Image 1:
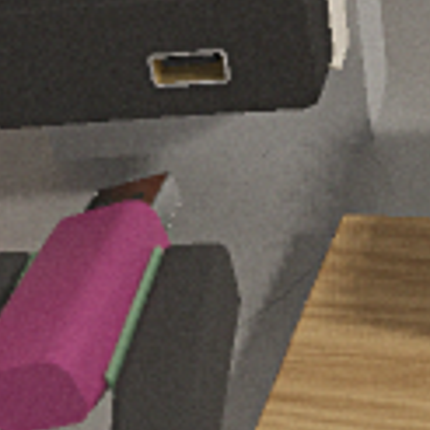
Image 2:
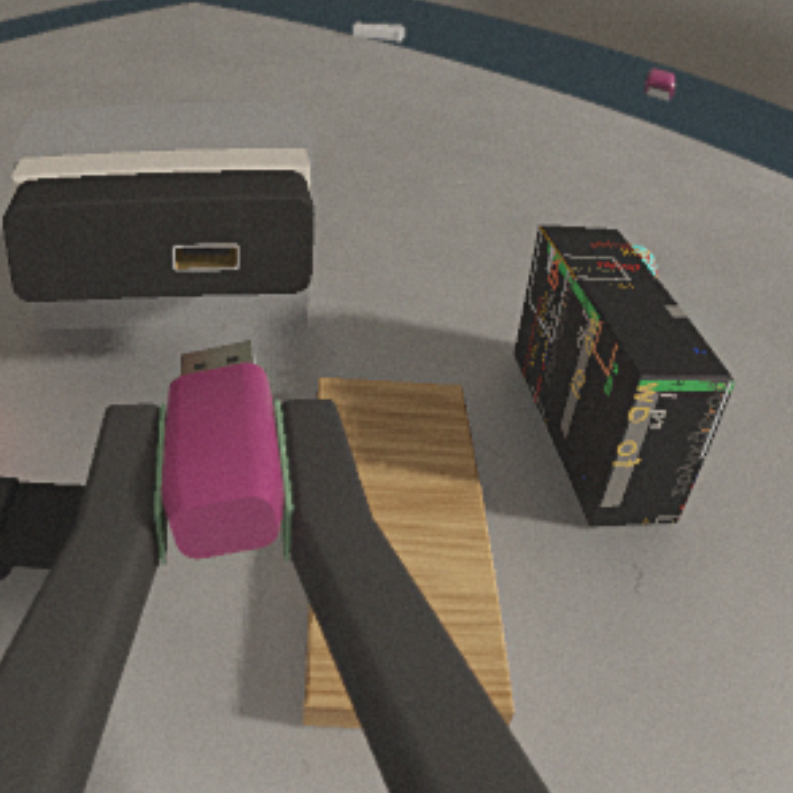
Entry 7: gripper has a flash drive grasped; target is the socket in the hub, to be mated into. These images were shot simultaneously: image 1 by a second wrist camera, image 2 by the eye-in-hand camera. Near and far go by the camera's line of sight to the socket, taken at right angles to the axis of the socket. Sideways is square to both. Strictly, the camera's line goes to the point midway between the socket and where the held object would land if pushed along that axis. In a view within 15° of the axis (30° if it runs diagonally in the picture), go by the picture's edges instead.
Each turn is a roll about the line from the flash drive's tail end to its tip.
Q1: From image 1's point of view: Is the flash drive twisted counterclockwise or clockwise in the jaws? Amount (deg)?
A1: counterclockwise, 12°

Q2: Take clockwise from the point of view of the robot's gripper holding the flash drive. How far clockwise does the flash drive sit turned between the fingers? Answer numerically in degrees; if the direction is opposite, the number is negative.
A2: -12
